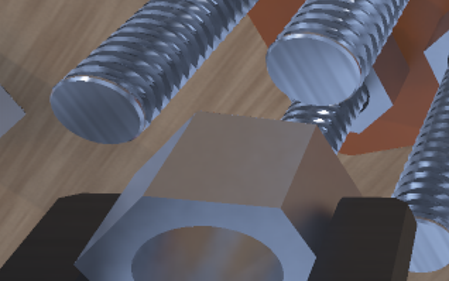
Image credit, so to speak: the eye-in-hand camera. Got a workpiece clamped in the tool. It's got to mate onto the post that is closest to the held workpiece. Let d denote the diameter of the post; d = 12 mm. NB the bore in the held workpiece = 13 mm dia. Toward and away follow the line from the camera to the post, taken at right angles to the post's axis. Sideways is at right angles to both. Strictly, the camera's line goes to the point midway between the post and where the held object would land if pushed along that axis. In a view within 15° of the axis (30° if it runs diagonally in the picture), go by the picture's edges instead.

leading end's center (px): (253, 182)
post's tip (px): (312, 72)
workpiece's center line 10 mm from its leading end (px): (210, 271)
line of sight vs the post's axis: 49°
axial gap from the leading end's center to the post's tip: 14 mm
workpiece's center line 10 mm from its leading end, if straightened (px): (195, 272)
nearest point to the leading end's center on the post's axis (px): (248, 167)
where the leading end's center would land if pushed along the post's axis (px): (315, 86)

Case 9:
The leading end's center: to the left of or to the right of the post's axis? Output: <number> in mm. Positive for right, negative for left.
1

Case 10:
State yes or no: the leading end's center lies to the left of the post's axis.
no

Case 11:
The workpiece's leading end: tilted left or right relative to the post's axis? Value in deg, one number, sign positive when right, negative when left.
-6

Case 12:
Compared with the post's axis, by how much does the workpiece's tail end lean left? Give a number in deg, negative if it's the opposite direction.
-6

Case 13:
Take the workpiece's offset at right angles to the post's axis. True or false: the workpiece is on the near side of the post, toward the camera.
False

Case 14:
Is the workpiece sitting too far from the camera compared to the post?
Yes

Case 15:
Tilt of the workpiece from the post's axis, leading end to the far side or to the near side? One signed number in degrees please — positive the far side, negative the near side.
4

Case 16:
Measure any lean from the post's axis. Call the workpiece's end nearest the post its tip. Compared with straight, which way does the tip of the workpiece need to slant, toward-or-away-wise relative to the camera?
Toward the camera
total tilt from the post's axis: 8°
